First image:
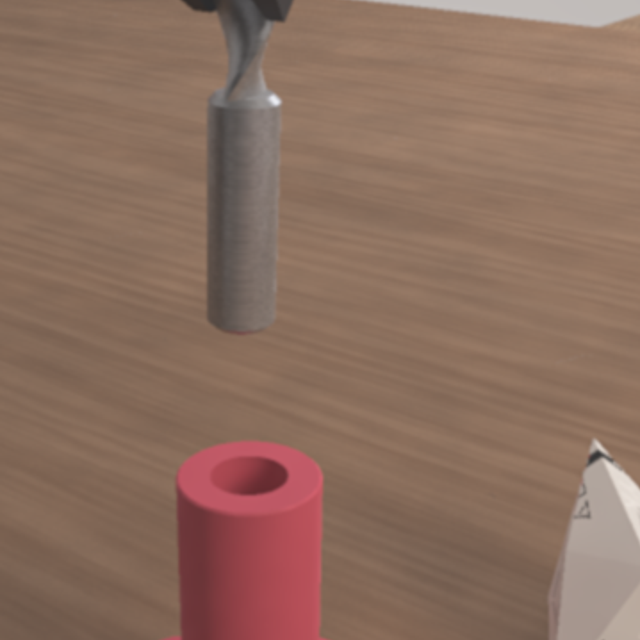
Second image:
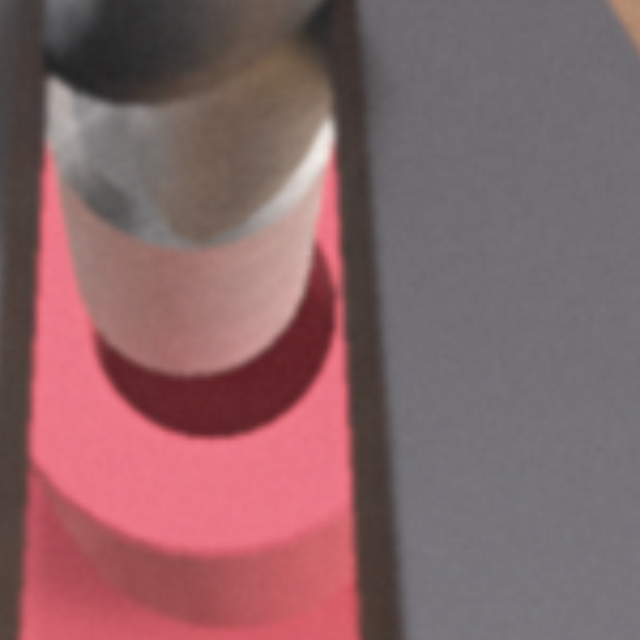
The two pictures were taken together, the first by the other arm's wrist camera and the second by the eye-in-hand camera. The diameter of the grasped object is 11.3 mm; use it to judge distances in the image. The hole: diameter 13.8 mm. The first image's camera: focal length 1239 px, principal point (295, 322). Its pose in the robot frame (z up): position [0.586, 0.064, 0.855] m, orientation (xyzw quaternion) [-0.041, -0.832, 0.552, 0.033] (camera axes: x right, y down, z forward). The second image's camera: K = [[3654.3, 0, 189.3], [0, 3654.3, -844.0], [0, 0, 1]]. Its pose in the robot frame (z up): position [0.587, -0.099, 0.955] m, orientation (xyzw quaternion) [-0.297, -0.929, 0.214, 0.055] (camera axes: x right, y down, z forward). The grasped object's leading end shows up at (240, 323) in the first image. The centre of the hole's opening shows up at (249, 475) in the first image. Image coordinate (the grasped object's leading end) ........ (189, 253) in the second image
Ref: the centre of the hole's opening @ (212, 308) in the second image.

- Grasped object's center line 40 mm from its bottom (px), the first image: (244, 81)
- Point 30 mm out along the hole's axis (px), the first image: (248, 316)
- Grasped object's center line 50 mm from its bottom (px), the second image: (189, 26)
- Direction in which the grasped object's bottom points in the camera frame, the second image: [0.00, 0.43, 0.90]
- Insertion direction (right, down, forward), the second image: [0.03, 0.43, 0.90]
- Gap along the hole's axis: 29.2 mm
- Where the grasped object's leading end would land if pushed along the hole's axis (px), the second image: (203, 338)
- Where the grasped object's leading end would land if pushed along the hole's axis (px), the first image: (242, 478)

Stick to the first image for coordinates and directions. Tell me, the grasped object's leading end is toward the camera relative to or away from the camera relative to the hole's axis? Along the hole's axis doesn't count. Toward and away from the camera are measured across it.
Toward

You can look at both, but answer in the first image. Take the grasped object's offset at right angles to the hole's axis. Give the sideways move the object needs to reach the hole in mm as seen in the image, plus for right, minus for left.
+1.2 mm

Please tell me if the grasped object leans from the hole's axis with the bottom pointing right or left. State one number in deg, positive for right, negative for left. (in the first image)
-1

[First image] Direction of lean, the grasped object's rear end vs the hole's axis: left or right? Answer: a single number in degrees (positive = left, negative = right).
-1

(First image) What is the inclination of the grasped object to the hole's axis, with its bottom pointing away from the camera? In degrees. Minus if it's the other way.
1

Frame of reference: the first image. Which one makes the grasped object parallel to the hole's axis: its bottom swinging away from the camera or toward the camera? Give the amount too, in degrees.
Toward, 1 degree
